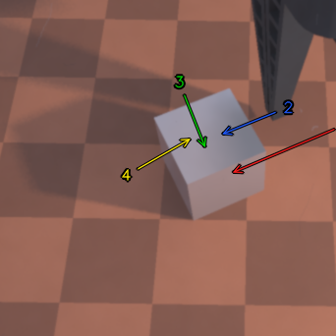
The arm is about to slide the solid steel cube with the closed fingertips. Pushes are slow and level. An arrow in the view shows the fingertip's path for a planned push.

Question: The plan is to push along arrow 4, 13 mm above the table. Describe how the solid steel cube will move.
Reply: It slides, and turns clockwise by about 30° (seen from above).
